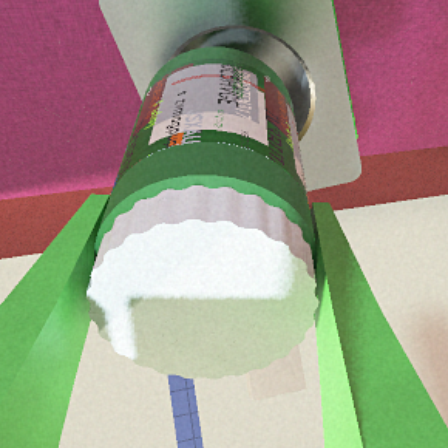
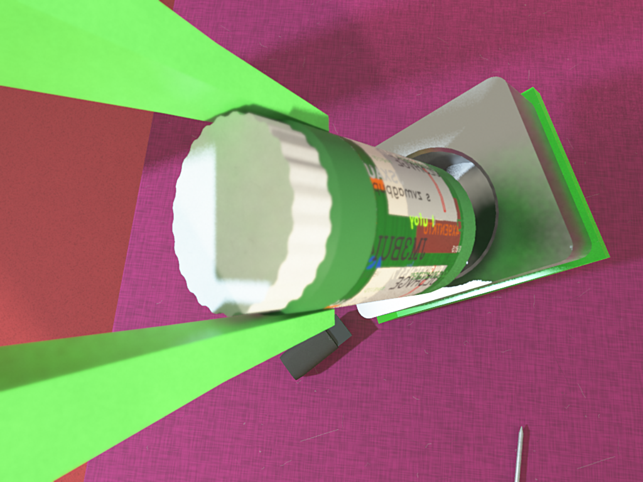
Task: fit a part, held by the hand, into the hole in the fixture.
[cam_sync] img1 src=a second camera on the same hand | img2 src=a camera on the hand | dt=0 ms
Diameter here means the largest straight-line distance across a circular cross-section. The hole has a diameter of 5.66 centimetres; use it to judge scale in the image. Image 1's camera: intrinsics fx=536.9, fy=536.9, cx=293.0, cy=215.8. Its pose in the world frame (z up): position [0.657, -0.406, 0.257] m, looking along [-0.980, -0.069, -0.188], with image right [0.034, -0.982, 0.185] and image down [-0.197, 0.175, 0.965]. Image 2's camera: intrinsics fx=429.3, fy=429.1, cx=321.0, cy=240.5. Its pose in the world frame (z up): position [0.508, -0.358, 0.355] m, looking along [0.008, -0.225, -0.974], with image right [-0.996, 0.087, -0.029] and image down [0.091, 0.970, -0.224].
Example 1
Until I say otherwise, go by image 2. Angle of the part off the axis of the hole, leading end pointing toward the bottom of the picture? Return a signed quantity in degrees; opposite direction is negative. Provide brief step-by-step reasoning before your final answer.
Leading end at (413, 229)
50 mm back along its center line: (336, 223)
If it were straight, that would be at (338, 226)
The difference has a component of 3.0 px toward the top of the picture
At about 3.03 px/mm, that's 3.0 / 3.03 = 1.0 mm
Its tail end leans asin(1.0 / 50) = 1° that way, so its leading end points toward the bottom of the picture
So: 1
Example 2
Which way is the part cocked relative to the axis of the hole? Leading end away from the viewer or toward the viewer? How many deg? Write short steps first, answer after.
Leading end at (413, 229)
50 mm back along its center line: (336, 223)
If it were straight, that would be at (338, 226)
The difference has a component of 3.0 px away from the viewer
At about 2.37 px/mm, that's 3.0 / 2.37 = 1.3 mm
Its tail end leans asin(1.3 / 50) = 1° that way, so its leading end points toward the viewer
So: 1 degree toward
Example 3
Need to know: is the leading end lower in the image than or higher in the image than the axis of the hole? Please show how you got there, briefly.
Leading end at (413, 229), hole at (429, 215)
Gap along the axis ≈ 13.6 mm
Pushed straight in, it lands at (428, 230)
Its miss has a component of 14.8 px toward the bottom of the picture
Scale that way ≈ 2.27 px/mm
Offset = 14.8 / 2.27 = 6.5 mm
So: lower
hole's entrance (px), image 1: (238, 102)
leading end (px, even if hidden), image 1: (219, 117)
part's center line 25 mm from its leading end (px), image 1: (216, 152)
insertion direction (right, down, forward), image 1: [-0.05, -0.62, 0.78]
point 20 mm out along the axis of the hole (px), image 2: (406, 213)
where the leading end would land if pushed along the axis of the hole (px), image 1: (221, 101)
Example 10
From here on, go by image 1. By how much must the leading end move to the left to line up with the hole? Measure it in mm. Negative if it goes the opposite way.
-6.5
